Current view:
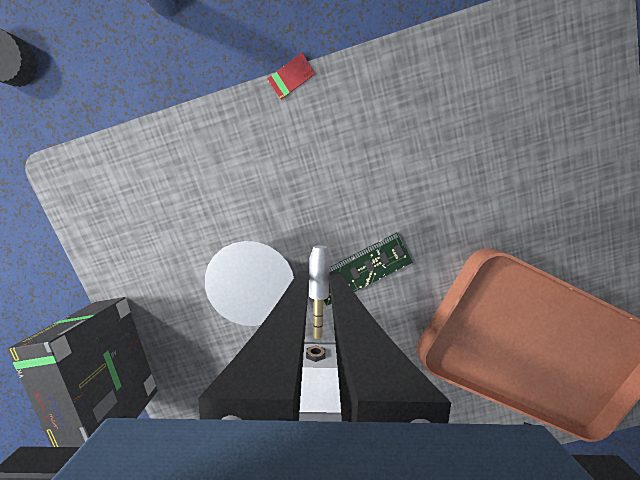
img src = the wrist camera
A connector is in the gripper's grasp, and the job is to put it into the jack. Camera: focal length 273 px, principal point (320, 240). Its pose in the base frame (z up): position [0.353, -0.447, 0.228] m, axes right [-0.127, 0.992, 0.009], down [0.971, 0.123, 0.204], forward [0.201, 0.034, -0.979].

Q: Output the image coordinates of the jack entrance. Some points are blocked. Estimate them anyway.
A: (315, 351)
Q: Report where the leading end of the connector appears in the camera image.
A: (317, 337)
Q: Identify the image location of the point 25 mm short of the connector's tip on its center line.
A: (318, 302)
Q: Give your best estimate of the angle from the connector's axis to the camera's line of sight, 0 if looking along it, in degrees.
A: 59
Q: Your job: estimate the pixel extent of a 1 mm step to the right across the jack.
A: 1.5
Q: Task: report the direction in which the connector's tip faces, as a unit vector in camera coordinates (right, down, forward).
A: [-0.03, 0.98, 0.20]
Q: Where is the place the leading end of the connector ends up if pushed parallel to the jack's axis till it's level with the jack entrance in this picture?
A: (317, 348)
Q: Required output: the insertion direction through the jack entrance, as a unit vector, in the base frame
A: [1.00, 0.10, 0.00]
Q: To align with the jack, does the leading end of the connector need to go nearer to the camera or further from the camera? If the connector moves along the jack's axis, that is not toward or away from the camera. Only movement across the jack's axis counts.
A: nearer
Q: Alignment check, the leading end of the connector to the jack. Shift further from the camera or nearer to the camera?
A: nearer
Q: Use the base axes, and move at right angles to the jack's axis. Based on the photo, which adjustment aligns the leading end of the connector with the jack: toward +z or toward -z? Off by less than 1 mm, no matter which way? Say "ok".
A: +z
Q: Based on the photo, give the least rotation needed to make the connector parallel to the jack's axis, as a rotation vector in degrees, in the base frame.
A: [0, 0, 0]
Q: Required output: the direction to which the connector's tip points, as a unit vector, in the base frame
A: [1.00, 0.10, 0.00]
